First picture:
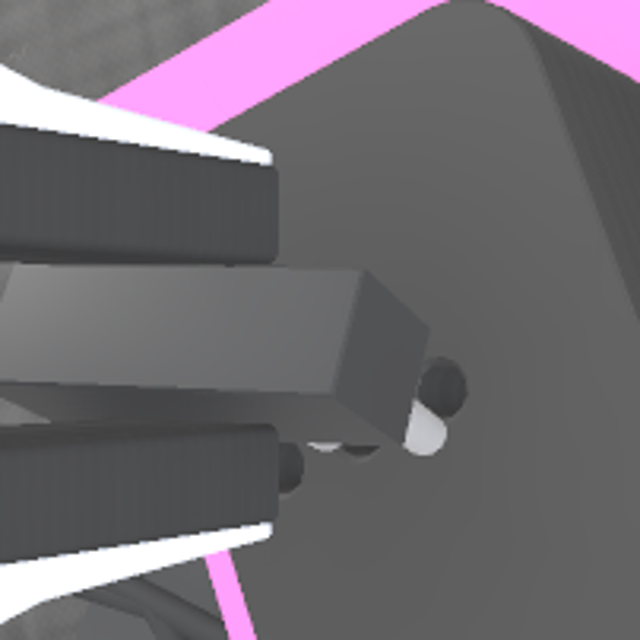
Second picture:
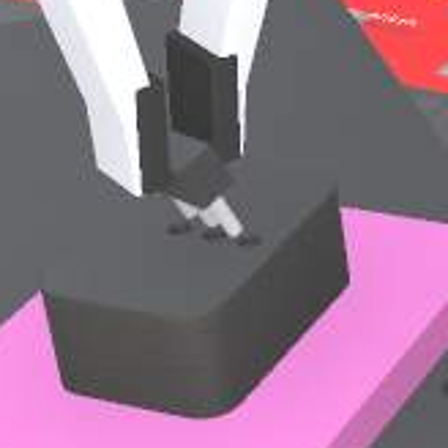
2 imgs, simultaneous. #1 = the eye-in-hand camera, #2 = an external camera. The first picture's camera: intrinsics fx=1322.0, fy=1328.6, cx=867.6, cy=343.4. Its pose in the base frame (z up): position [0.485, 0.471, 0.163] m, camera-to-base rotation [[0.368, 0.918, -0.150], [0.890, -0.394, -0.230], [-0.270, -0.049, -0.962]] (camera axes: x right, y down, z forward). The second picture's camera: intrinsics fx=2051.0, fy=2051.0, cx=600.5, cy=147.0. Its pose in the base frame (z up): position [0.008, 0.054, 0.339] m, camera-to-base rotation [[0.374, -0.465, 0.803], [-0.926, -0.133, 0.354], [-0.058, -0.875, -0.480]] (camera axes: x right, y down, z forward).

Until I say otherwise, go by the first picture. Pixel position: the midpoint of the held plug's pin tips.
(329, 431)
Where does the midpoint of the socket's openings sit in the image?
(356, 429)
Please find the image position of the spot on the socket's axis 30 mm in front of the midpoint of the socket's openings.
(160, 434)
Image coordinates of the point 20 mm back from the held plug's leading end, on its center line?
(233, 368)
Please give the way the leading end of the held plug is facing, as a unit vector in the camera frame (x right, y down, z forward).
[0.12, 0.38, 0.92]
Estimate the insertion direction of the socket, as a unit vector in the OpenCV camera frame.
[0.27, 0.05, 0.96]
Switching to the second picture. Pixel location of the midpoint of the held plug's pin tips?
(213, 221)
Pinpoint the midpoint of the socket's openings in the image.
(214, 234)
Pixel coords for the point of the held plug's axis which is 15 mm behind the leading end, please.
(188, 185)
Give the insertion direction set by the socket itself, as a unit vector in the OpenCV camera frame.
[0.06, 0.88, 0.48]
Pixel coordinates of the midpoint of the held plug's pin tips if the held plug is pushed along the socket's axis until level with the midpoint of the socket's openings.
(215, 234)
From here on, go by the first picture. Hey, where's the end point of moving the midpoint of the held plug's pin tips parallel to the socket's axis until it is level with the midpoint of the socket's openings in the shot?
(354, 431)
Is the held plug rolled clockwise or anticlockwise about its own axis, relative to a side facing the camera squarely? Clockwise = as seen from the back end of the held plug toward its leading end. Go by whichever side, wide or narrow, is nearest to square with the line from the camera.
anticlockwise
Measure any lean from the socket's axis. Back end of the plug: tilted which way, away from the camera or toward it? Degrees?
Toward the camera, 9°
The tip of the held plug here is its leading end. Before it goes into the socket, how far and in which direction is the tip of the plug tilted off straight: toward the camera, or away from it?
9° away from the camera
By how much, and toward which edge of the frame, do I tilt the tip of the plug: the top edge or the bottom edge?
19° toward the top edge
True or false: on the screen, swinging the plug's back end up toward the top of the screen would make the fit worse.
True
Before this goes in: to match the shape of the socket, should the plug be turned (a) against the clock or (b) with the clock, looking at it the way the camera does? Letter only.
a
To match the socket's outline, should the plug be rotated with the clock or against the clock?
against
